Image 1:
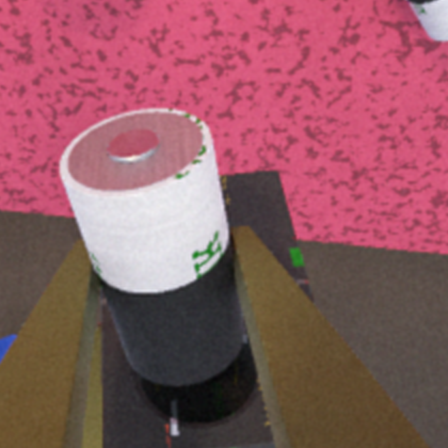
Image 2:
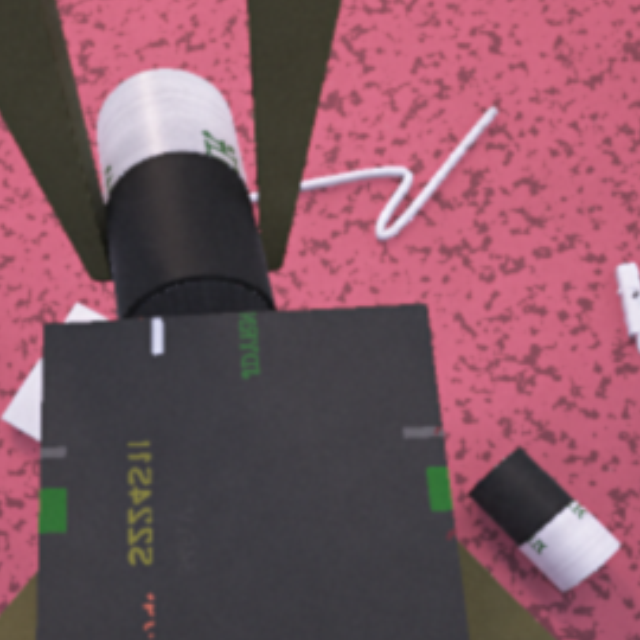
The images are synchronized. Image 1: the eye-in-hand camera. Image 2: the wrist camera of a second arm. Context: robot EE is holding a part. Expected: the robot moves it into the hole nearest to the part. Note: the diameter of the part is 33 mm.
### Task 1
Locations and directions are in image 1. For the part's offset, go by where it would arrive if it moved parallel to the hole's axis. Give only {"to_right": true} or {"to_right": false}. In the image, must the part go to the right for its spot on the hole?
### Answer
{"to_right": true}

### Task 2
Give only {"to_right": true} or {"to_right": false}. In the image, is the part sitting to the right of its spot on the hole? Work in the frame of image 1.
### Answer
{"to_right": false}

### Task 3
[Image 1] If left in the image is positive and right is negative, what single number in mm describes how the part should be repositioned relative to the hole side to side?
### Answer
-3.3 mm

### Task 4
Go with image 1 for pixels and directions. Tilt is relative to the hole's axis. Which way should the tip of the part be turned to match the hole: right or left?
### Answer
Left

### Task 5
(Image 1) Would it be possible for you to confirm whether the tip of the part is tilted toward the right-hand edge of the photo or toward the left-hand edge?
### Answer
It is tilted toward the right-hand edge.

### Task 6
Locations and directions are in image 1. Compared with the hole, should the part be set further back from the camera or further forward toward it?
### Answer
Further forward

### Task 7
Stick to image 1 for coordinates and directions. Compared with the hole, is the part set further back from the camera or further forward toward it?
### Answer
Further back

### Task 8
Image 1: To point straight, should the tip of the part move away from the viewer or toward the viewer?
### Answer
away
